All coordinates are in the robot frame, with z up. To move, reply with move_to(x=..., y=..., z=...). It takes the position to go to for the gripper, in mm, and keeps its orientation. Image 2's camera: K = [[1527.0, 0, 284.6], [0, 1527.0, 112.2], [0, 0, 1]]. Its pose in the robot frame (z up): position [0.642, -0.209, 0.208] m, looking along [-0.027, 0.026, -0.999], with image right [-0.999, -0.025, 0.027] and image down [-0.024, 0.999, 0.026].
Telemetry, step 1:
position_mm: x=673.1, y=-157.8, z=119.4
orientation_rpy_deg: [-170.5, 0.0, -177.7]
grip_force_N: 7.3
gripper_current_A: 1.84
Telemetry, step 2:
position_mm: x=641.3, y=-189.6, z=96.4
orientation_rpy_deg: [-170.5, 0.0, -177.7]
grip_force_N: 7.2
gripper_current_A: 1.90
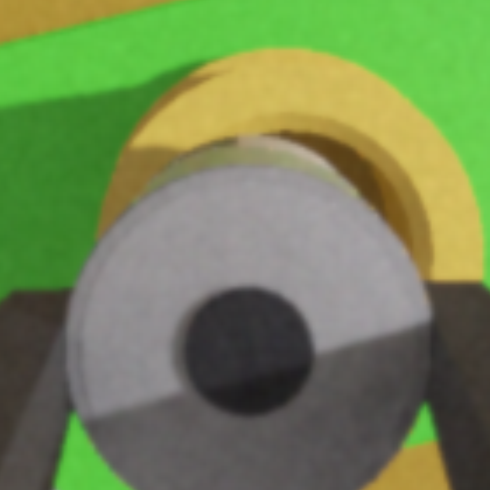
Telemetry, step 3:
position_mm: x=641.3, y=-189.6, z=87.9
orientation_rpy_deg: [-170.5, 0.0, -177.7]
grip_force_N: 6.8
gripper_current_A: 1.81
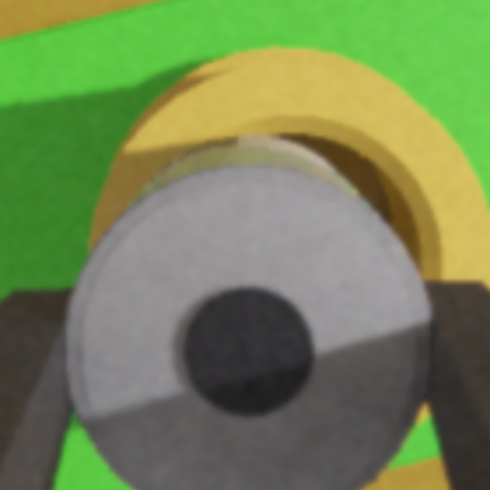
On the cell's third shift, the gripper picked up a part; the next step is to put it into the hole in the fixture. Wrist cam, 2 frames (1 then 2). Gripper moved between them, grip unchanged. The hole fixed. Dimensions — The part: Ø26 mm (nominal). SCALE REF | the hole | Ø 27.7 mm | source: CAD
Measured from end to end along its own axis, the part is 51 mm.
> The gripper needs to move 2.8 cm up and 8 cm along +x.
move_to(x=721.3, y=-189.6, z=115.9)
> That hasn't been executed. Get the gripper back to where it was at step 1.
move_to(x=673.1, y=-157.8, z=119.4)
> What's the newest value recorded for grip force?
6.8 N
